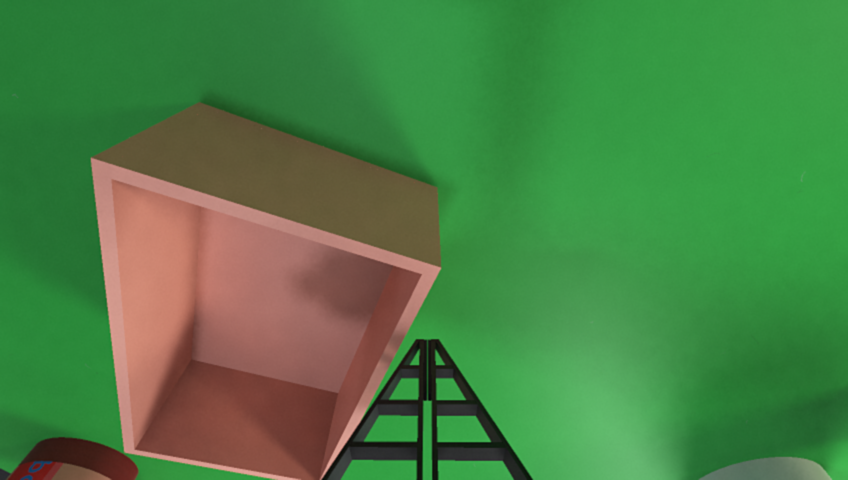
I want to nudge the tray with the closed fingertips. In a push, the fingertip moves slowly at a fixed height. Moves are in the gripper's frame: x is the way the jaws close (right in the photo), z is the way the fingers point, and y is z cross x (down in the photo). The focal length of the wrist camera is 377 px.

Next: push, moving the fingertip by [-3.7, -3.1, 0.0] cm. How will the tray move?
It slides, and turns counterclockwise by about 25° (seen from above).
